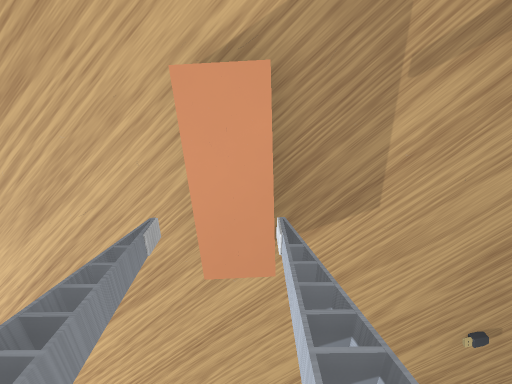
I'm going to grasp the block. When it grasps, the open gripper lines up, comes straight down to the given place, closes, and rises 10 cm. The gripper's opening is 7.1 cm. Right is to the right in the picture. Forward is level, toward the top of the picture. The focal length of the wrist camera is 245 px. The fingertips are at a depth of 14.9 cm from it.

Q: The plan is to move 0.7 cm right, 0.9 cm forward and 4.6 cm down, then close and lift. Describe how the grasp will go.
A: It's held firmly, and lifts cleanly.

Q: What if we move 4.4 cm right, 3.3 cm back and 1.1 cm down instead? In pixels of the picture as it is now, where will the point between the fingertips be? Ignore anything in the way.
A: [285, 258]

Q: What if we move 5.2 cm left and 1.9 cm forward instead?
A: [125, 199]

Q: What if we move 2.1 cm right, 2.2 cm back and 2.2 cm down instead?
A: [253, 237]

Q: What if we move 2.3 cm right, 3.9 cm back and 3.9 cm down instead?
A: [256, 243]

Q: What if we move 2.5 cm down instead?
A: [223, 208]

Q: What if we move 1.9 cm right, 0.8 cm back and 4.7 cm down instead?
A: [250, 204]

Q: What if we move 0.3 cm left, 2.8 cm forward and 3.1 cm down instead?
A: [217, 168]
